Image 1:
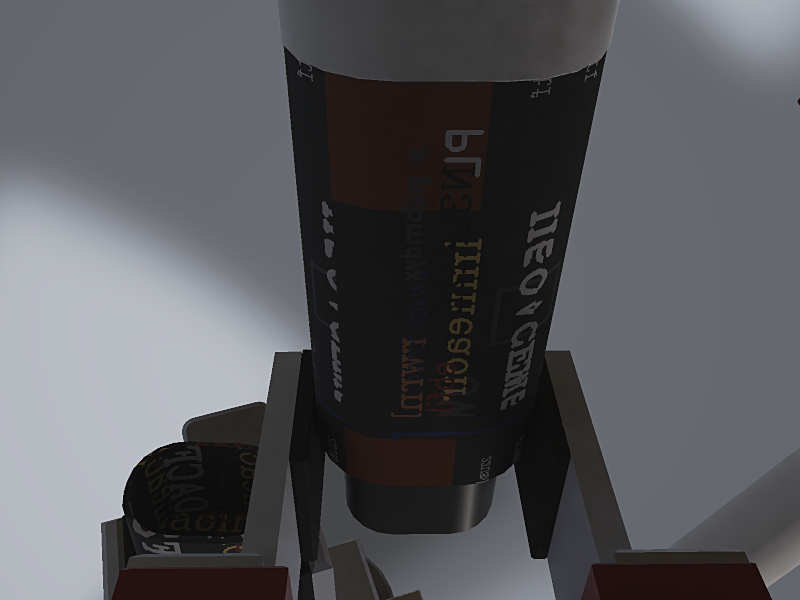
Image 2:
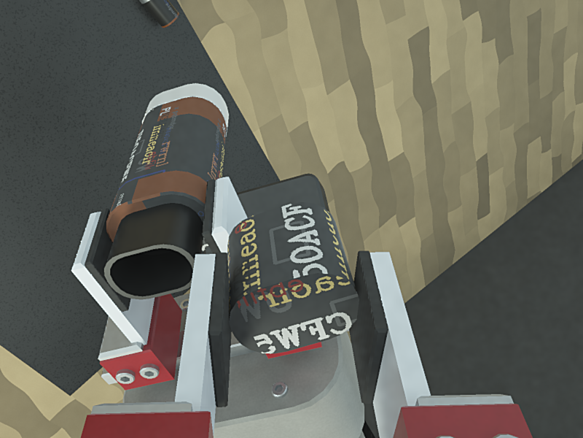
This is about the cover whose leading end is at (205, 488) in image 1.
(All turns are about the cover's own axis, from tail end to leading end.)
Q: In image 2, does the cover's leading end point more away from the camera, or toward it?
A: Away

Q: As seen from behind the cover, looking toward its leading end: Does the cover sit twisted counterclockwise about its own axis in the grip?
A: Yes
